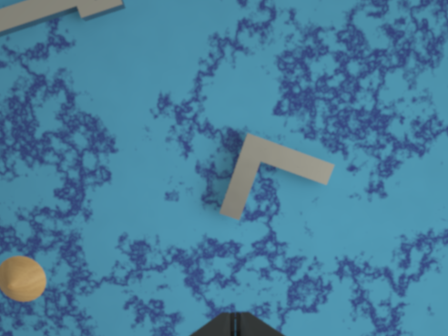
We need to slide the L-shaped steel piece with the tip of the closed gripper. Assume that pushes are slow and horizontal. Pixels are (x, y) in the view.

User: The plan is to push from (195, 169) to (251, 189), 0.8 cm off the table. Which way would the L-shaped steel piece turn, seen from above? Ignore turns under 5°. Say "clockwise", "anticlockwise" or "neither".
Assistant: anticlockwise
